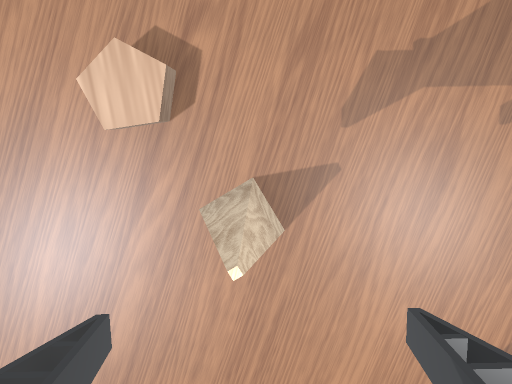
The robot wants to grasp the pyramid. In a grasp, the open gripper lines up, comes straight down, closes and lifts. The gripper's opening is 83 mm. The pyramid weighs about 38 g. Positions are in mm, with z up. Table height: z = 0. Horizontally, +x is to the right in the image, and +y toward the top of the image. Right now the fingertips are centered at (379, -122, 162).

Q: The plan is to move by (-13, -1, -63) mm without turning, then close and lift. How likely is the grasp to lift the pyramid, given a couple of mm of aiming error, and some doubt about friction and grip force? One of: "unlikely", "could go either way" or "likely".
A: unlikely
